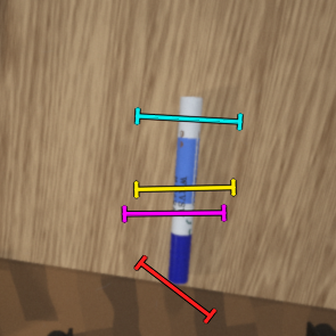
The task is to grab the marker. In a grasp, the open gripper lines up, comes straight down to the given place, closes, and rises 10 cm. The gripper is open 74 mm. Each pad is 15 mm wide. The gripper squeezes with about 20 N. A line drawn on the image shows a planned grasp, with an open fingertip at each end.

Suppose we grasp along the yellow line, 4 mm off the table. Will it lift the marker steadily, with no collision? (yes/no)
yes
